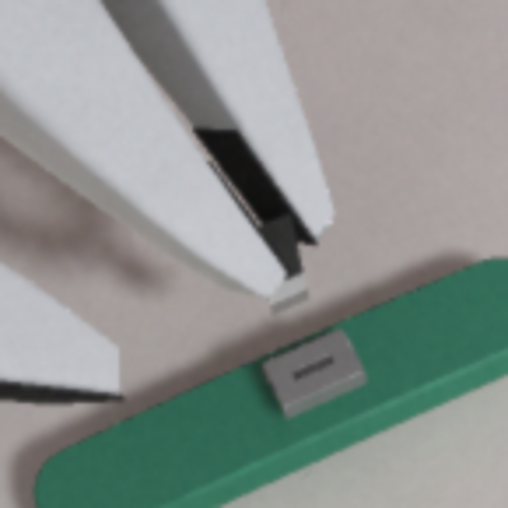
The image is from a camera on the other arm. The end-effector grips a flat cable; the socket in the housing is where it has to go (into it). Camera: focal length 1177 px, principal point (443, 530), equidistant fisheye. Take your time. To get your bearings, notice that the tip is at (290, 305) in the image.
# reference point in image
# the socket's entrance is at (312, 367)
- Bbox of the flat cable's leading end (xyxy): [272, 296, 309, 315]
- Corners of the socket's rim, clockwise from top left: (291, 372), (330, 354), (333, 361), (295, 379)
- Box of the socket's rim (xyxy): [291, 354, 333, 379]
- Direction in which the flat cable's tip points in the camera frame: [0.01, 0.33, 0.95]
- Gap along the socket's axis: 25.0 mm
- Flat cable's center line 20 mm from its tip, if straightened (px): (277, 252)
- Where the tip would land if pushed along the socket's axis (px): (305, 362)
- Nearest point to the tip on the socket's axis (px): (298, 310)
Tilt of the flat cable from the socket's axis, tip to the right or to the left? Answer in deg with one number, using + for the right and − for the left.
0
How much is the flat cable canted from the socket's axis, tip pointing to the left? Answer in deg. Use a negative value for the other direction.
0
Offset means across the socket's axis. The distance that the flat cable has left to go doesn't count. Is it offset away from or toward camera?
Away
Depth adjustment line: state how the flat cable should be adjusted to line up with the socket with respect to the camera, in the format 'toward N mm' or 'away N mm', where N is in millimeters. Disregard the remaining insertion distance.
toward 1.5 mm
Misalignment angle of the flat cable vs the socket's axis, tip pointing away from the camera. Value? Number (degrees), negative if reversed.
0
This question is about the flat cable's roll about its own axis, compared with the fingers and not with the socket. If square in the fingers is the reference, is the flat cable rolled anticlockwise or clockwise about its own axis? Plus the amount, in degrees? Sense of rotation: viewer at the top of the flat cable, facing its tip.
30° clockwise
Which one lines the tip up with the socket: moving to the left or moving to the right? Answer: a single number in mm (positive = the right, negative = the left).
+1.3
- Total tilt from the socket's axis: 0°
